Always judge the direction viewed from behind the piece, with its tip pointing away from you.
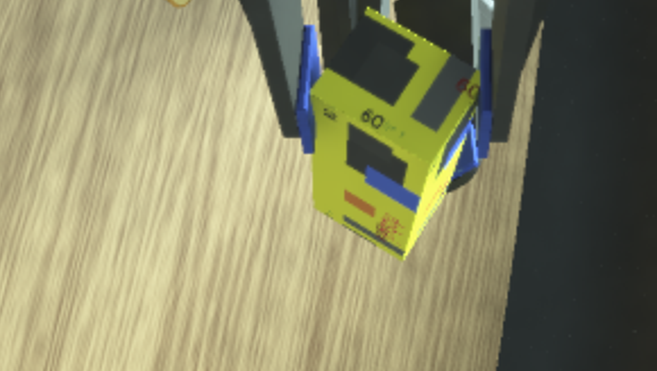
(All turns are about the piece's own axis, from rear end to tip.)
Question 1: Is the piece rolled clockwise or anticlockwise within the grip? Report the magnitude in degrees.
Clockwise, 29°
